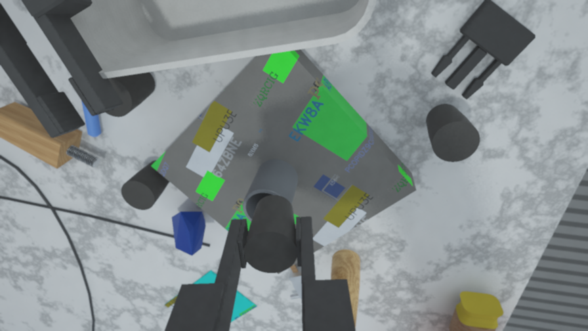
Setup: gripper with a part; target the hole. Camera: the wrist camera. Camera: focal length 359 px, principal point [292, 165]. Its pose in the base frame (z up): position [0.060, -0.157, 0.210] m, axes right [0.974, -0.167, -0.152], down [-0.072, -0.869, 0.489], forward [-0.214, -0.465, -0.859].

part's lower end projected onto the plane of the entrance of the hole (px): [278, 199]
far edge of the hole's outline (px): [260, 224]
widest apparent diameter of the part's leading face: 37 px
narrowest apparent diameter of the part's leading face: 30 px
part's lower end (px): [274, 210]
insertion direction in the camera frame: [0.15, -0.49, 0.86]
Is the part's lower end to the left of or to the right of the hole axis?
right
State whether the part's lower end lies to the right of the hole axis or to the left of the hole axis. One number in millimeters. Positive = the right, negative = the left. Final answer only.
4.5
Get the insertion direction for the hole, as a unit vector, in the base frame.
[0.00, 0.00, -1.00]
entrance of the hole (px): [265, 209]
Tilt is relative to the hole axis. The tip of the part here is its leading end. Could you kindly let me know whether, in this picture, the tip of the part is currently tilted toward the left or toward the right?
The tip is tilted toward the left.
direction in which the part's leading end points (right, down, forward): [0.01, -0.47, 0.88]
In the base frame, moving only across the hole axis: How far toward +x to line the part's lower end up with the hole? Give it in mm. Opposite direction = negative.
-8.5
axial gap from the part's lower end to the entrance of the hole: 10.5 mm
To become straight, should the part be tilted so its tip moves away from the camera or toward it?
It should be tilted so its tip moves toward the camera.
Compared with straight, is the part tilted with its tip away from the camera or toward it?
It's tilted with its tip away from the camera.
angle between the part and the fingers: 0°
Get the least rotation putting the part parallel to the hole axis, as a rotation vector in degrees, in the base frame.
[0, -8, 0]
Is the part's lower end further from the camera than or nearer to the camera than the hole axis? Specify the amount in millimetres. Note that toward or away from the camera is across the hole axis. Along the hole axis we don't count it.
nearer, 9.8 mm
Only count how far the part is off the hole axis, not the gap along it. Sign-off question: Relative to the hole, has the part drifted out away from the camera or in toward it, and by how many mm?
In toward the camera, 9.8 mm
